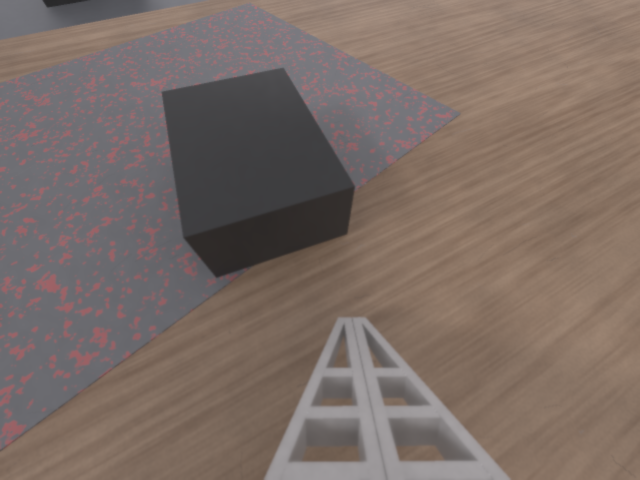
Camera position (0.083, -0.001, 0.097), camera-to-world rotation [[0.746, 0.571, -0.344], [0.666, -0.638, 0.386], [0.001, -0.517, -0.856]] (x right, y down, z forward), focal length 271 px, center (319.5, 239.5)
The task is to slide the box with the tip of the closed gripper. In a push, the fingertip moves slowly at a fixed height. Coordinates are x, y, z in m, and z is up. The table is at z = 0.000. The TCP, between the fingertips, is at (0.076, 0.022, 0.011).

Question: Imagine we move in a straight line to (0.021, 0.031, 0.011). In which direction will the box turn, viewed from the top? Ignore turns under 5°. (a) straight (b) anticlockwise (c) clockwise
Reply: c
